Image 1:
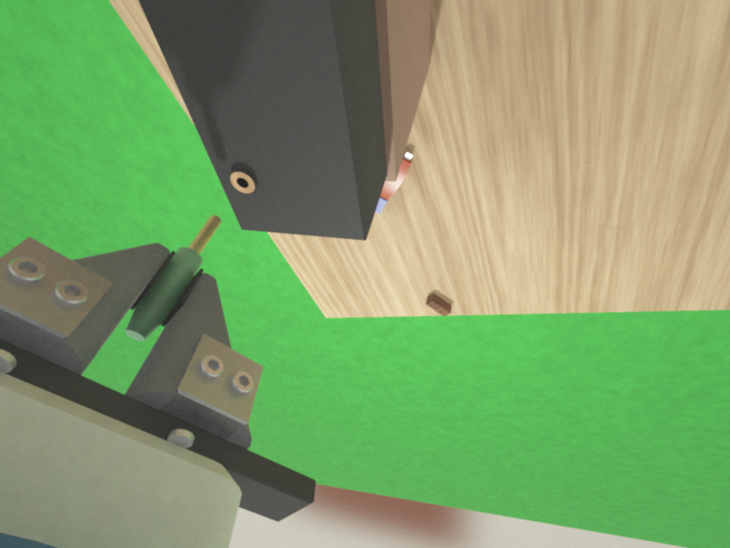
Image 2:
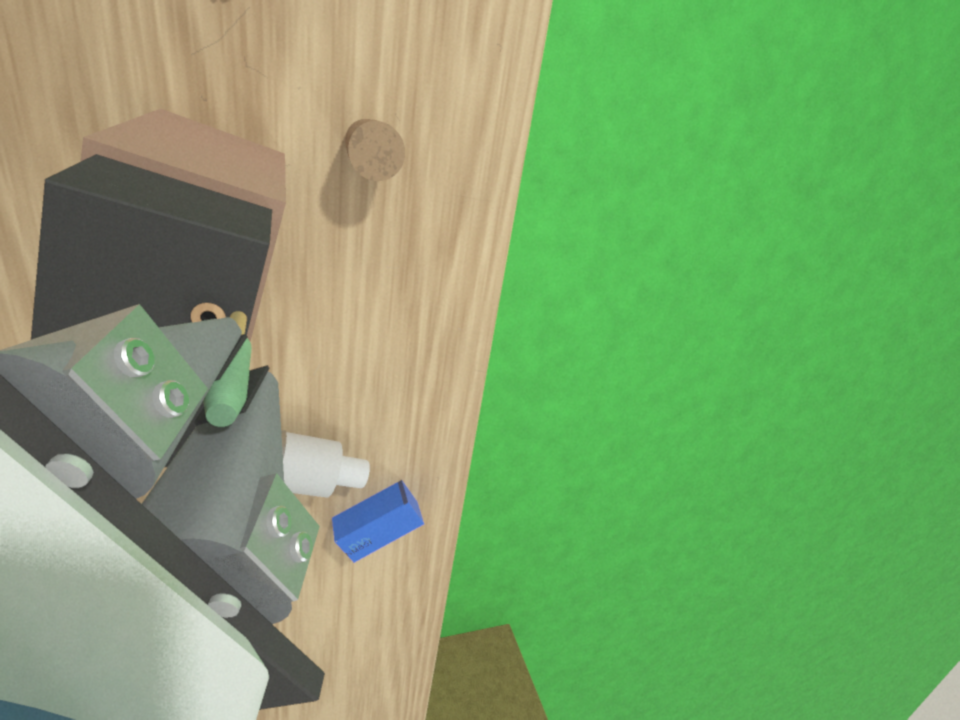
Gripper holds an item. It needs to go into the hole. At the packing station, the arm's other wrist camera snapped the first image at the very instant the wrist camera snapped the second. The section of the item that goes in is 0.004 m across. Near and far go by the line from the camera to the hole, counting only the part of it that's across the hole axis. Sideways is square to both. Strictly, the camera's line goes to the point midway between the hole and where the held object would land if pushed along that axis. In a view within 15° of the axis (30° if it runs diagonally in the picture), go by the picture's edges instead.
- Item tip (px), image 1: [216, 218]
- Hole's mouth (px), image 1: [242, 182]
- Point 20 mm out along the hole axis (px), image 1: [215, 221]
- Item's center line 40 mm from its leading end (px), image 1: [150, 313]
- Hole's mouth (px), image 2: [208, 317]
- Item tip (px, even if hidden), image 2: [238, 317]
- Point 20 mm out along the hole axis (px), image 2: [199, 349]
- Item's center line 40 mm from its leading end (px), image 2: [224, 395]
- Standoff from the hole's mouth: 11.0 mm
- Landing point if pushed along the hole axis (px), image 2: [241, 301]
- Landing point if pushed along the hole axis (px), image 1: [230, 197]
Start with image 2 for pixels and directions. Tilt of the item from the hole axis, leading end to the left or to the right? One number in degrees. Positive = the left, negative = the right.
0
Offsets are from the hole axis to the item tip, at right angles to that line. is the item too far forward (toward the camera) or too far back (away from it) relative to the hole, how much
too far forward, 7.0 mm
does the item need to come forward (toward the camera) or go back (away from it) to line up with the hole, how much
back, 7.0 mm
